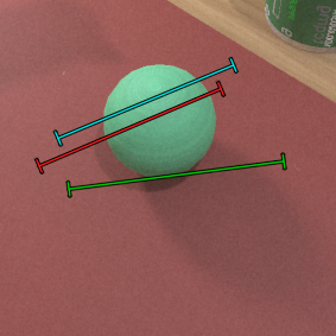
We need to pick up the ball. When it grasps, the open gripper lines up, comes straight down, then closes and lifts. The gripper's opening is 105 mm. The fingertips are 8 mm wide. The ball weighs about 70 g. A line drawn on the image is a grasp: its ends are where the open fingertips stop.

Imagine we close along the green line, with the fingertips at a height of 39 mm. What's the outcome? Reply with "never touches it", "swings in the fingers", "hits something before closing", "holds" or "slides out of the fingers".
never touches it
